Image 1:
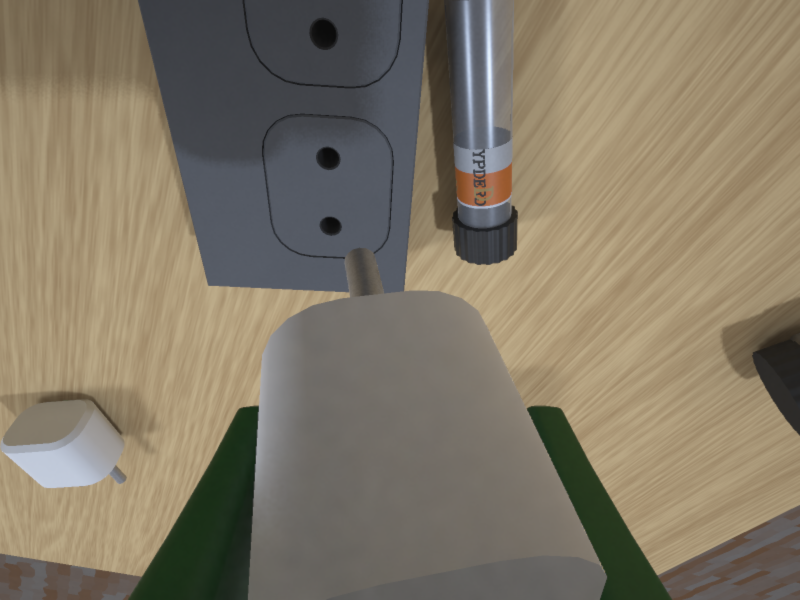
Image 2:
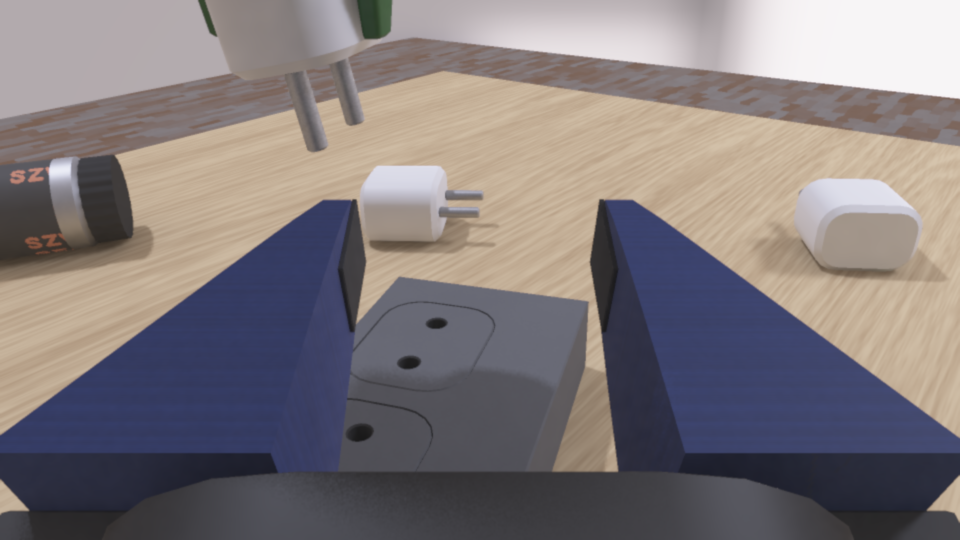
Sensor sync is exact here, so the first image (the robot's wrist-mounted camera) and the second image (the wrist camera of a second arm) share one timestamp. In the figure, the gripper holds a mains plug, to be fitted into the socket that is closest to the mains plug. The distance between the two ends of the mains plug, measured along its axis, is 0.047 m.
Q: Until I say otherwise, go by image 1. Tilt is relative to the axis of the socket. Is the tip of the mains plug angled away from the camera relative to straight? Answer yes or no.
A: yes

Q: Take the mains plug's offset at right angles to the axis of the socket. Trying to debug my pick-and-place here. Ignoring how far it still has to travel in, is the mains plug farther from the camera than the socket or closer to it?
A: Closer

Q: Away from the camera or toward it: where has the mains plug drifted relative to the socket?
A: Toward it

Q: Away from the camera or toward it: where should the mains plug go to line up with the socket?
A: Away from it

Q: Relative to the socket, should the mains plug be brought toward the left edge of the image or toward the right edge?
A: It should be brought toward the left edge.

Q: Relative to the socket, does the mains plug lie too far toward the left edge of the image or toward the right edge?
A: It lies too far toward the right edge.

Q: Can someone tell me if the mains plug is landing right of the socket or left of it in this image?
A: It's landing right of it.

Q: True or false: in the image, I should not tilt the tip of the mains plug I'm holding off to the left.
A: True

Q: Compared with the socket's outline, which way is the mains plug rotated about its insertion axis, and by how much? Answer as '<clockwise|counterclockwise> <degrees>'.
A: counterclockwise 3

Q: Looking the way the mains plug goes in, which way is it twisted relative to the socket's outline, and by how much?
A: Counterclockwise, 3°

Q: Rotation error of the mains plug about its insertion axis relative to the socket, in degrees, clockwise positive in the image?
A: -3
